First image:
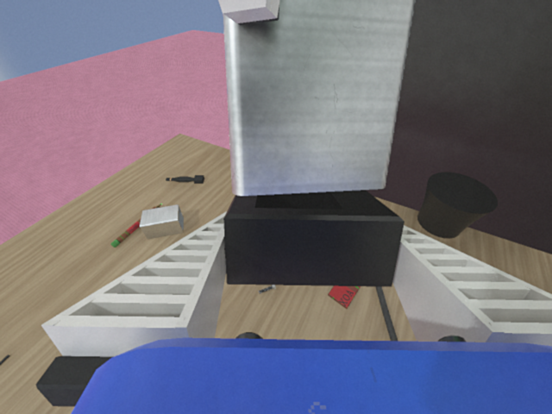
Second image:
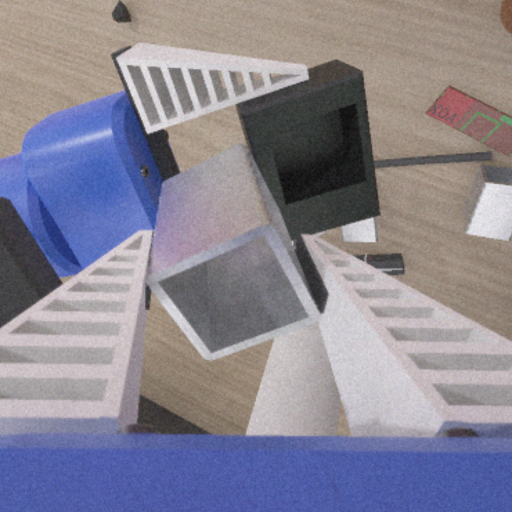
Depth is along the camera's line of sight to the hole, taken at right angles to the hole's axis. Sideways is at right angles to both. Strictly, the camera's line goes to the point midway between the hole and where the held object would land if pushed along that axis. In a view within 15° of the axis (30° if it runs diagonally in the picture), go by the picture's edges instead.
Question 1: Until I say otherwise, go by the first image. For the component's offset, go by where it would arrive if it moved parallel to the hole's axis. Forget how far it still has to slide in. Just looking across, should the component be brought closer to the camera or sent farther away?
farther away
